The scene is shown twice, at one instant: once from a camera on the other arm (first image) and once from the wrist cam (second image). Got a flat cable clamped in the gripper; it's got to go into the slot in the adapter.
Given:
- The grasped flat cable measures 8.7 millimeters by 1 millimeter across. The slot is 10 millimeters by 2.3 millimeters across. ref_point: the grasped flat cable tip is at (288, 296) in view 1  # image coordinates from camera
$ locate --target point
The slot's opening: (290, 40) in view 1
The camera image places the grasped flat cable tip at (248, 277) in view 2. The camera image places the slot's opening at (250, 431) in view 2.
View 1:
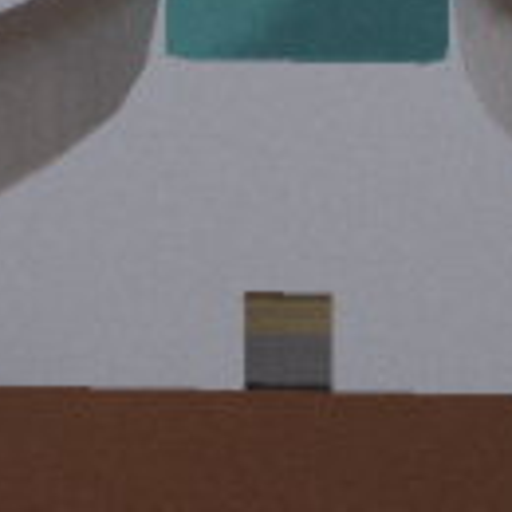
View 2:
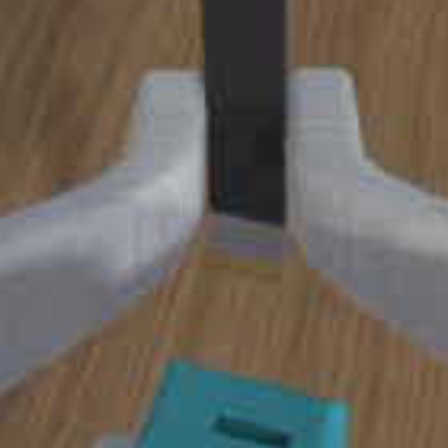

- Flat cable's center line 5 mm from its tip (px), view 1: (288, 338)
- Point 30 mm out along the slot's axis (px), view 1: (288, 308)
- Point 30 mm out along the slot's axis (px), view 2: (247, 270)
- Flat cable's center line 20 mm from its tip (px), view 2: (246, 151)
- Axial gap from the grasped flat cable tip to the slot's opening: 29 mm
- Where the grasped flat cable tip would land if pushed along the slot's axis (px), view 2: (251, 430)
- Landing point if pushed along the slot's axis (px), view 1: (289, 40)
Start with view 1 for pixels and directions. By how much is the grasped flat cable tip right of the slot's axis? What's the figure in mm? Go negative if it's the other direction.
0
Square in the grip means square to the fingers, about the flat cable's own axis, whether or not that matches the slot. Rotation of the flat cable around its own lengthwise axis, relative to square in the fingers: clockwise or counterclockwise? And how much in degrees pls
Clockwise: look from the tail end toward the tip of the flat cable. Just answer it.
16° clockwise
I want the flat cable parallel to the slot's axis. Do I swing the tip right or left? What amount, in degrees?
0°
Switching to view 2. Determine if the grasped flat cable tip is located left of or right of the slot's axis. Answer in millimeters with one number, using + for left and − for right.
0
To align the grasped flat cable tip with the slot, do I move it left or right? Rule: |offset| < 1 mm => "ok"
ok
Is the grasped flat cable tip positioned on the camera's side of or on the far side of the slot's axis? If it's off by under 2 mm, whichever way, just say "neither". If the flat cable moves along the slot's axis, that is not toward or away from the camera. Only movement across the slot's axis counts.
neither
